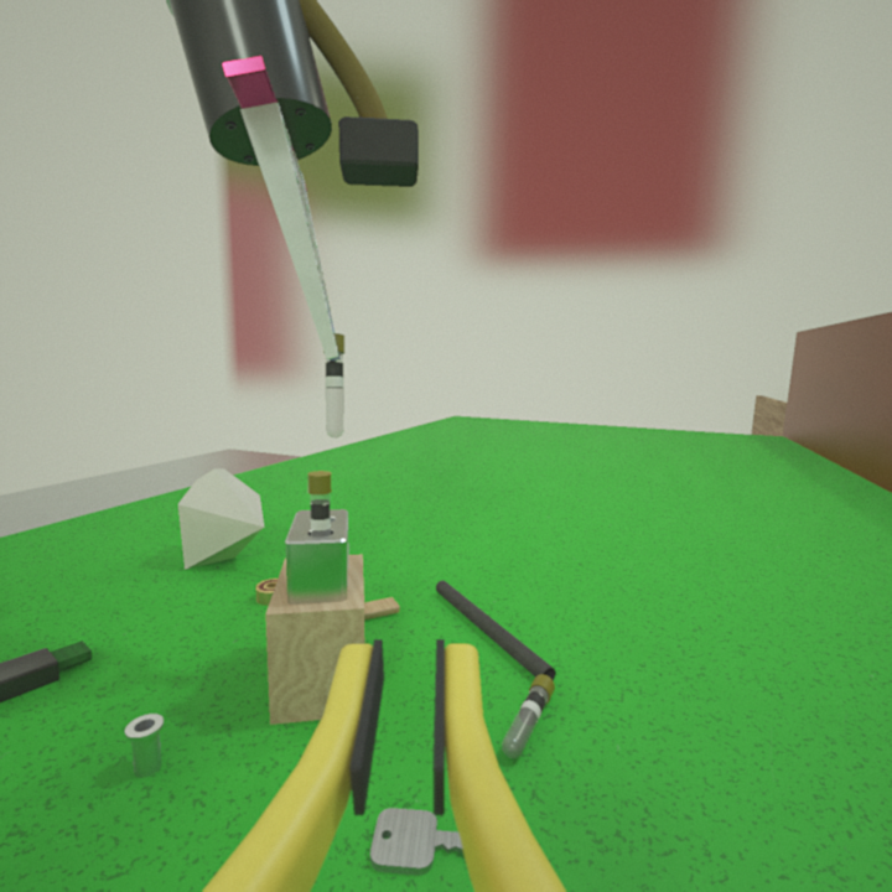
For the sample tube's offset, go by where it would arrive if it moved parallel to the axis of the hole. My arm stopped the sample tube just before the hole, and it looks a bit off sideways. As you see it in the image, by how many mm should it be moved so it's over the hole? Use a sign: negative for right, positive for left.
+7.1 mm

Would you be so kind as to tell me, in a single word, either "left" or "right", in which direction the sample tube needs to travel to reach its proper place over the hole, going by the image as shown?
left

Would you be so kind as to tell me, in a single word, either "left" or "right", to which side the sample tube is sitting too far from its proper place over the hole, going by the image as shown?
right

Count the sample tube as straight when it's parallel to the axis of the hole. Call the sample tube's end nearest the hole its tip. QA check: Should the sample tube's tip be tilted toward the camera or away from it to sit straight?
The tip should be tilted 11° away from the camera.

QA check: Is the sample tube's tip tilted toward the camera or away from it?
The tip is tilted 11° toward the camera.
